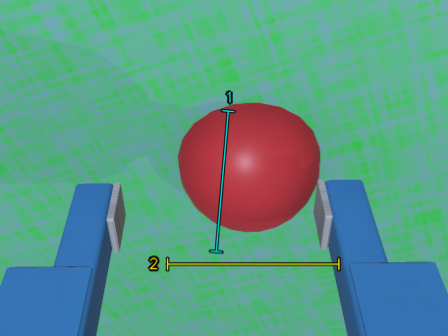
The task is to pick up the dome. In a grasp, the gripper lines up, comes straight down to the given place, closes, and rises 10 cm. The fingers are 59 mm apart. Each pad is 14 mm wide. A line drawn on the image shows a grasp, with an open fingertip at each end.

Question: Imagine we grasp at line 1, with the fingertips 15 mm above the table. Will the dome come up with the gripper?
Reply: No
